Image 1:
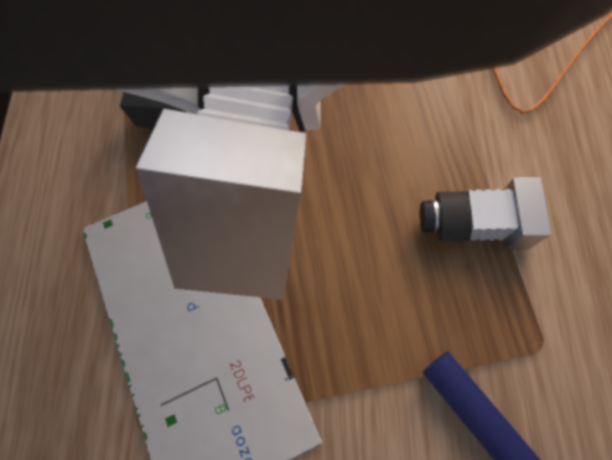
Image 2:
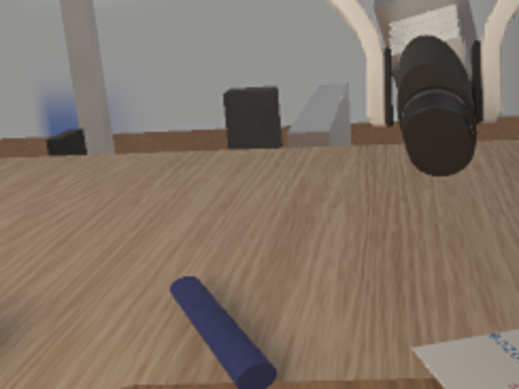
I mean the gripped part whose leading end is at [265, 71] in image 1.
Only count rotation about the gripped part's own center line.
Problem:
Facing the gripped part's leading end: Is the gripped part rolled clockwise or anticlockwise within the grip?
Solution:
Anticlockwise
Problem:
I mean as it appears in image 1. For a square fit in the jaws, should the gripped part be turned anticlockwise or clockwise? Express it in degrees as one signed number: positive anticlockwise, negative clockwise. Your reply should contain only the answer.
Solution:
13
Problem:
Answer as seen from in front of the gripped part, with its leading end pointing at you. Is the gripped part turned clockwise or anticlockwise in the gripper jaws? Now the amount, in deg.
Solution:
Anticlockwise, 13°
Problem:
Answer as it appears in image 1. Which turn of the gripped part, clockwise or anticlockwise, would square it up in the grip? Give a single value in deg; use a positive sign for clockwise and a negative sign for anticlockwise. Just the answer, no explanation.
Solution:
-13
